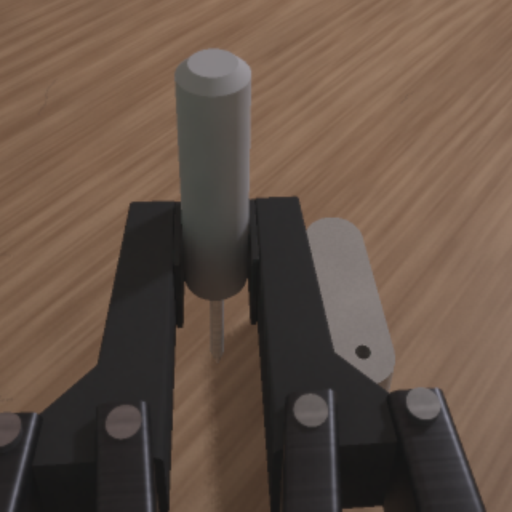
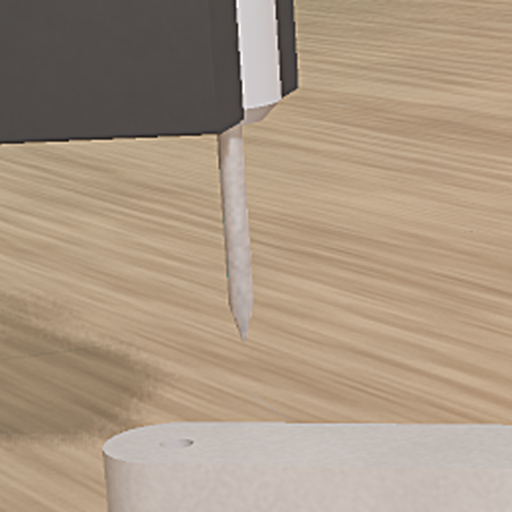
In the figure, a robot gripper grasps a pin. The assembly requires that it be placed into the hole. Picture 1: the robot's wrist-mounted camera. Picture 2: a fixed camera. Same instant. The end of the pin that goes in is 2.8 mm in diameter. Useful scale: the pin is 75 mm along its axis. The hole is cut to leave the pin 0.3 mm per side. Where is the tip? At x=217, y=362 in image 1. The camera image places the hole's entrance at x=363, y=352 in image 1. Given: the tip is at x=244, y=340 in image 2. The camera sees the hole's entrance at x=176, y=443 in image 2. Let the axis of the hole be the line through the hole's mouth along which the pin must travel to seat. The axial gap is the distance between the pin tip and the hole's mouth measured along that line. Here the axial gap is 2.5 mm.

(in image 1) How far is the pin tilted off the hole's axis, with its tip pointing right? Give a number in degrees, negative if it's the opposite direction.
0

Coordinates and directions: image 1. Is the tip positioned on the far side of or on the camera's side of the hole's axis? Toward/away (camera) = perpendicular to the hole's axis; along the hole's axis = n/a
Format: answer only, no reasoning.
camera's side

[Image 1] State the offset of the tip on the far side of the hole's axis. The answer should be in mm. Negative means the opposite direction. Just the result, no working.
-7
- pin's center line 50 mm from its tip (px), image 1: x=214, y=183
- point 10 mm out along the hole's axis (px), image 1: x=367, y=322
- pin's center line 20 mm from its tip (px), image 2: x=231, y=165
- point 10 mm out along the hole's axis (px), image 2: x=169, y=347
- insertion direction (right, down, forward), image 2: [0.11, 0.96, 0.26]
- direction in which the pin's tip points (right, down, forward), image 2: [0.11, 0.96, 0.26]
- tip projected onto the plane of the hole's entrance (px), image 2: x=245, y=362
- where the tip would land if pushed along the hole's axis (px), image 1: x=217, y=369

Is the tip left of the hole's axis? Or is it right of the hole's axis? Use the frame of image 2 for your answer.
right

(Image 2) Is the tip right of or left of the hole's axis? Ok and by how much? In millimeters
right, 8 mm
